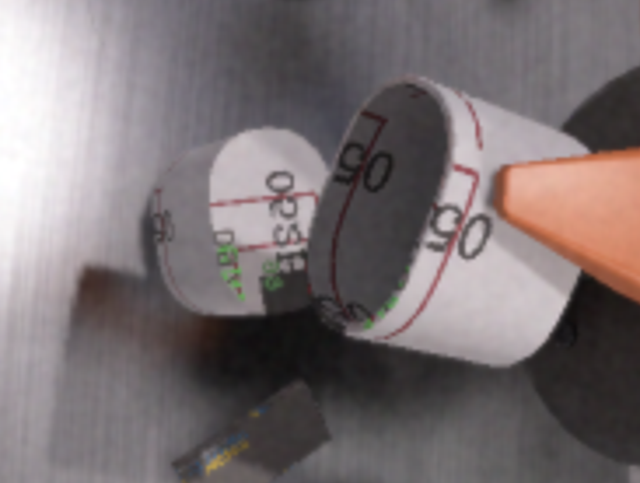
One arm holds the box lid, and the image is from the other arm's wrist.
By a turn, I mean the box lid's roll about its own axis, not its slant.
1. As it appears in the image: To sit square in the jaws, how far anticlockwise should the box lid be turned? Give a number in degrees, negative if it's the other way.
+26
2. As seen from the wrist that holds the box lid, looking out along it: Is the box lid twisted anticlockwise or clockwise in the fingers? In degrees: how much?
Anticlockwise, 26 deg
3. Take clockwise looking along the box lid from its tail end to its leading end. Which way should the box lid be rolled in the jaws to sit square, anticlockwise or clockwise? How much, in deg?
Clockwise, 26 deg
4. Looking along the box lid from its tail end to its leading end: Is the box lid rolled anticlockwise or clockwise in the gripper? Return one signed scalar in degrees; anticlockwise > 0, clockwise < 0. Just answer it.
+26
